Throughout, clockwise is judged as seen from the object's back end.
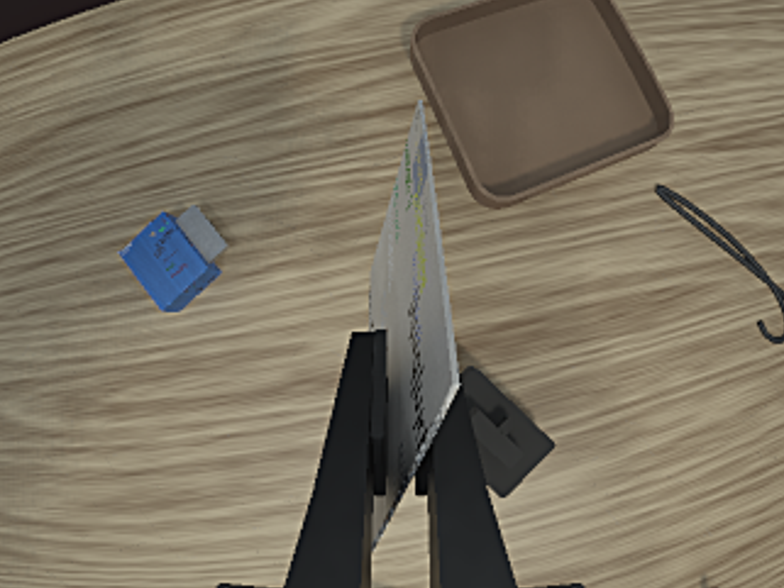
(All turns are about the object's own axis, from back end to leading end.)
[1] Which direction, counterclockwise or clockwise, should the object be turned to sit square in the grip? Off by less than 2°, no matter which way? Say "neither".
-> Counterclockwise
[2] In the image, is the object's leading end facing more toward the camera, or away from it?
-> Away
